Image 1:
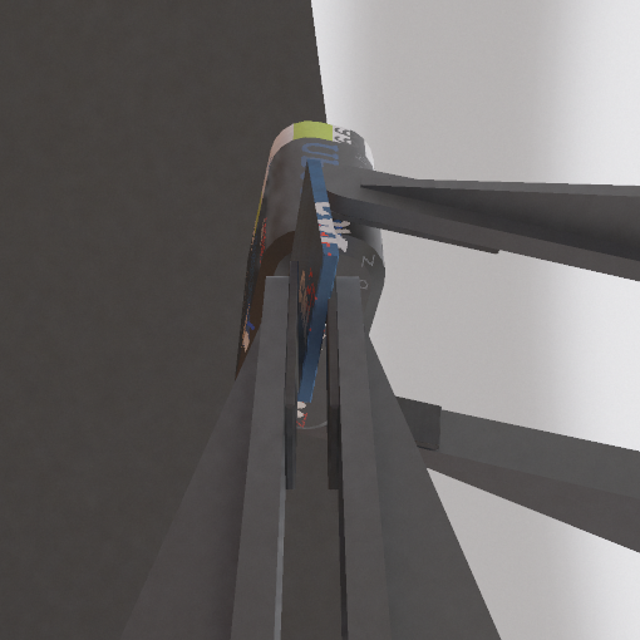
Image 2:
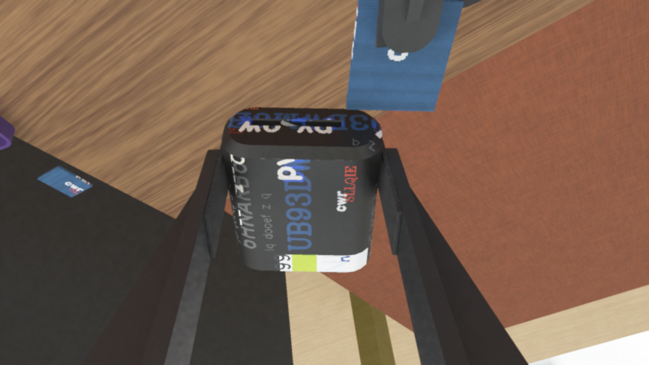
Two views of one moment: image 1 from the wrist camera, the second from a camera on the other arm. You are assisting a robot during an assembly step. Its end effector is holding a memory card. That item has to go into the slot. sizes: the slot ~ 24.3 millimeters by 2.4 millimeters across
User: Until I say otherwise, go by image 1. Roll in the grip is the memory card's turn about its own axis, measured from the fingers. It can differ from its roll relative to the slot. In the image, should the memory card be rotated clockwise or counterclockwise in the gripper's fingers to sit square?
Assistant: counterclockwise
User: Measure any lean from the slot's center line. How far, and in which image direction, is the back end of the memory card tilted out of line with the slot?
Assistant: 4° to the right
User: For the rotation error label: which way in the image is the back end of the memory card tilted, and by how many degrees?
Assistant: Right, 4°
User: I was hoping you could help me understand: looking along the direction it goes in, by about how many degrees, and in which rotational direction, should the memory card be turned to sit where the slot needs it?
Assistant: 3° clockwise
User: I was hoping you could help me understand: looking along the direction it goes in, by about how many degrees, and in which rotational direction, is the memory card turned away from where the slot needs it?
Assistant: 3° counterclockwise
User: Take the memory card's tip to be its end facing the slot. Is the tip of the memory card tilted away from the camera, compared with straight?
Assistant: Yes
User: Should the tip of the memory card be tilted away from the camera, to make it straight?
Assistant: No
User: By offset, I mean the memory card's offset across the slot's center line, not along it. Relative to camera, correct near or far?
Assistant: Far
